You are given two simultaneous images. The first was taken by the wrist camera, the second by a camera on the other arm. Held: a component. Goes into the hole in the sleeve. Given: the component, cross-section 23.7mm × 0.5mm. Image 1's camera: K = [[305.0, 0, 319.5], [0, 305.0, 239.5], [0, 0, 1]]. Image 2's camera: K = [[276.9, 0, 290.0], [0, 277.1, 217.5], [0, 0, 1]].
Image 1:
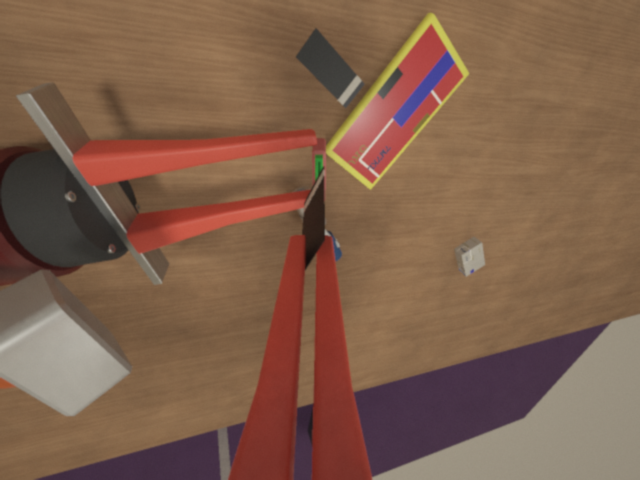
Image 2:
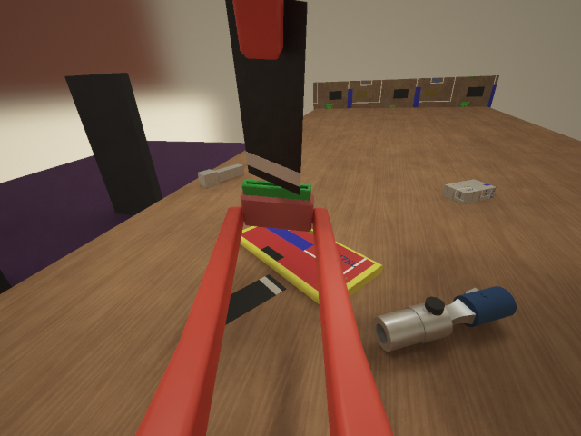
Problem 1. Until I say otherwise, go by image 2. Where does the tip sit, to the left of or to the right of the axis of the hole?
Left

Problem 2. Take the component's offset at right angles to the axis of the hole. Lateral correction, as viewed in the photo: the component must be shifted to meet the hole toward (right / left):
Right

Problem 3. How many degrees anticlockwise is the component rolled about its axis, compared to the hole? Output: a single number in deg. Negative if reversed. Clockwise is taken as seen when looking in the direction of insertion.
-25.8

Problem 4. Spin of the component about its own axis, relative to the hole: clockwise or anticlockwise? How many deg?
25.8° clockwise

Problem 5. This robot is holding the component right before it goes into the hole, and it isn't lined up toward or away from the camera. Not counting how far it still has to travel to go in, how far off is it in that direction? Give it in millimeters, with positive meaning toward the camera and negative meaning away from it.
+2.5 mm

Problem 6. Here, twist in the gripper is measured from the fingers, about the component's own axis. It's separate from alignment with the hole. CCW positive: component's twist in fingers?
-25.8°

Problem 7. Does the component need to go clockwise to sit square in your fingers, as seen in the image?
No
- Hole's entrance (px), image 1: (319,183)
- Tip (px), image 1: (313,184)
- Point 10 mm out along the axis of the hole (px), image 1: (318,193)
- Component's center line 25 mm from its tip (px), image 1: (312,213)
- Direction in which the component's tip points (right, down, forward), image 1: [0.00, -0.65, 0.76]
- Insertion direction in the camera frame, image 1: [0.00, -0.65, 0.76]
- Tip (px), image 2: (273,183)
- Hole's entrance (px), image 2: (276,184)
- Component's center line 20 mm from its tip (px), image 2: (270,136)
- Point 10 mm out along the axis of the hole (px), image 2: (275,163)
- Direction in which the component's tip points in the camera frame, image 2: [0.00, 0.67, 0.74]
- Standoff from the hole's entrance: 2.9 mm
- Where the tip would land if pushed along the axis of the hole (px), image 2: (273,189)
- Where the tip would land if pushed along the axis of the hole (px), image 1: (314,182)

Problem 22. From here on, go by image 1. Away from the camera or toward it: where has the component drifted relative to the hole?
Toward it

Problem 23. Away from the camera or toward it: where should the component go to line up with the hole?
Away from it
